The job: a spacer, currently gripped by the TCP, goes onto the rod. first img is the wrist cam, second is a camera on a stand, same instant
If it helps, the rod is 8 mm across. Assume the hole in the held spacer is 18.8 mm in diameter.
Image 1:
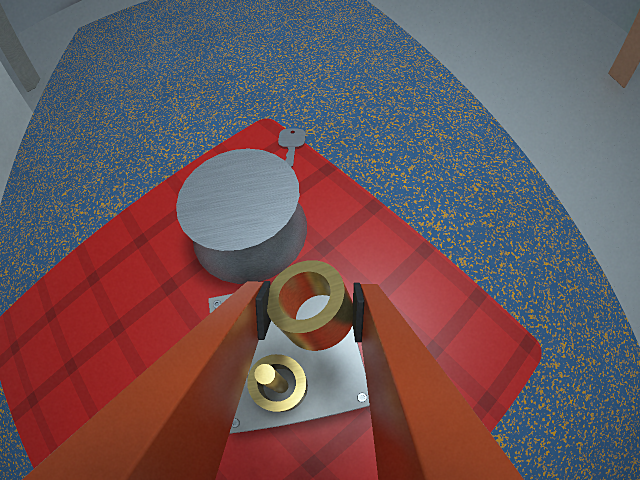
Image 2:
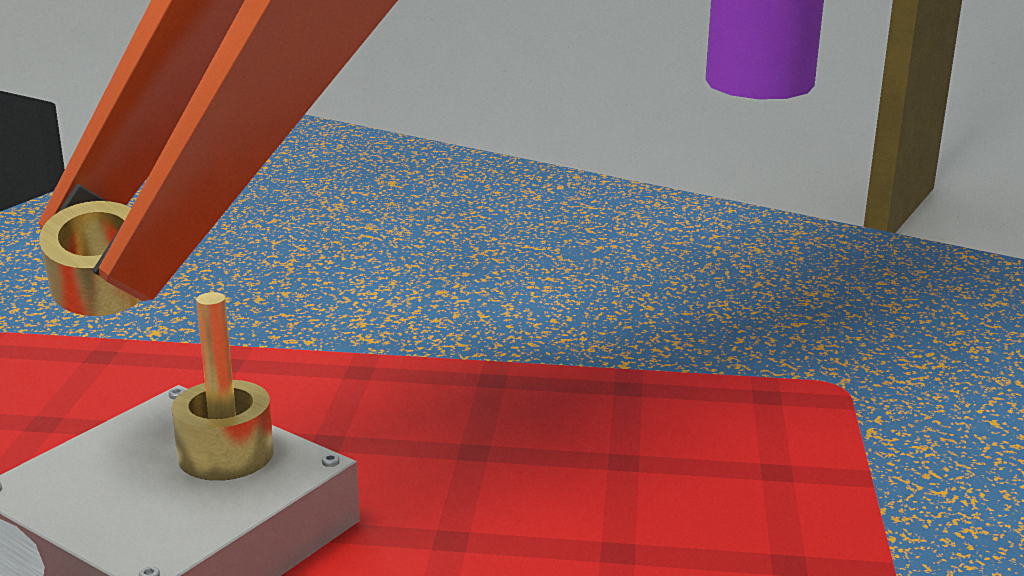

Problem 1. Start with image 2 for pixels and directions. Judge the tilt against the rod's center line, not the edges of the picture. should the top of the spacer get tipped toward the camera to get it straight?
no
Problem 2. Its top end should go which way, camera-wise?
Away from the camera.
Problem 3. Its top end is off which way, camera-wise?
Toward the camera.
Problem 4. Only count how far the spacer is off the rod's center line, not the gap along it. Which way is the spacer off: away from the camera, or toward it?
away
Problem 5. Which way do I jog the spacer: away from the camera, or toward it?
toward
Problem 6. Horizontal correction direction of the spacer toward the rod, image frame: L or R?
R
